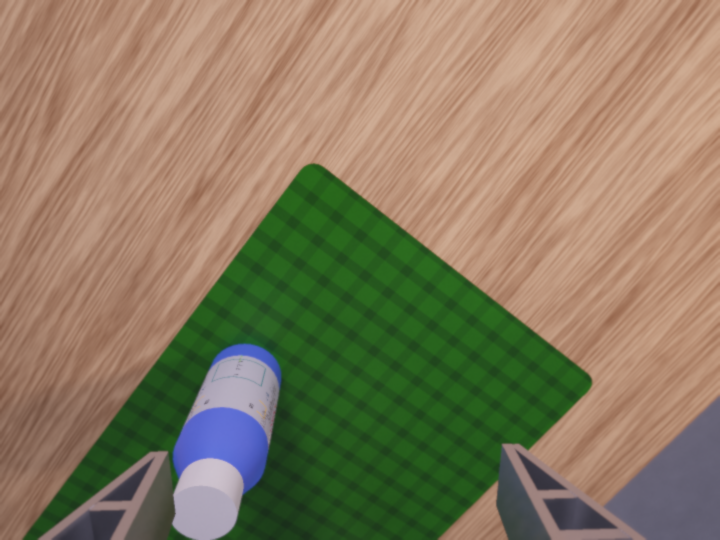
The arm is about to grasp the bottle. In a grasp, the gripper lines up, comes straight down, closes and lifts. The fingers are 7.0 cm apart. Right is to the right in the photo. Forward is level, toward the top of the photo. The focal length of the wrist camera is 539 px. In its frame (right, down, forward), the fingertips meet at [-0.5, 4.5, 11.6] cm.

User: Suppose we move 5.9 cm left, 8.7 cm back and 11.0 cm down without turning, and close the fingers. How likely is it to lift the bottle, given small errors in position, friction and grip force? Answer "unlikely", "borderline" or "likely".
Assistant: likely

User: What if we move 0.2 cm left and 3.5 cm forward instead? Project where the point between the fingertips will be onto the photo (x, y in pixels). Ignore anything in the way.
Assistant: [322, 331]

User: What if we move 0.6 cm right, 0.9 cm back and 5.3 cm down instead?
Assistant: [354, 385]

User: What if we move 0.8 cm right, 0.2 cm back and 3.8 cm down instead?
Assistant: [364, 391]

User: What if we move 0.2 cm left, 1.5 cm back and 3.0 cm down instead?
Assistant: [331, 448]

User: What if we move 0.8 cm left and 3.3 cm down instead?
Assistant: [309, 396]

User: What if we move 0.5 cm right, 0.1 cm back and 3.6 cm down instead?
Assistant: [355, 392]
